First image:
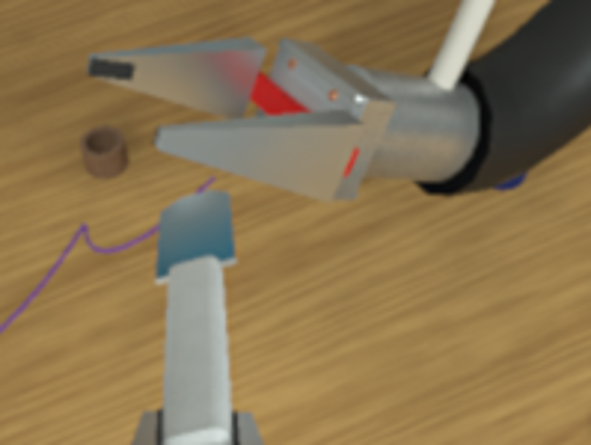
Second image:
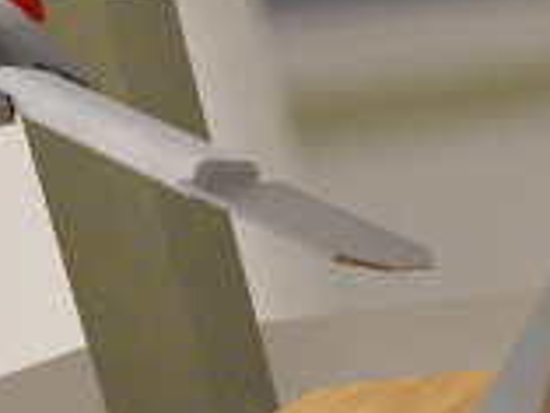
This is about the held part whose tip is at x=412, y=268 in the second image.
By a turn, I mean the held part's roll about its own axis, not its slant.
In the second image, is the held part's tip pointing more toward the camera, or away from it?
Toward
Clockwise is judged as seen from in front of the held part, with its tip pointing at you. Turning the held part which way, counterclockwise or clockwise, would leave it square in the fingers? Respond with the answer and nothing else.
Counterclockwise
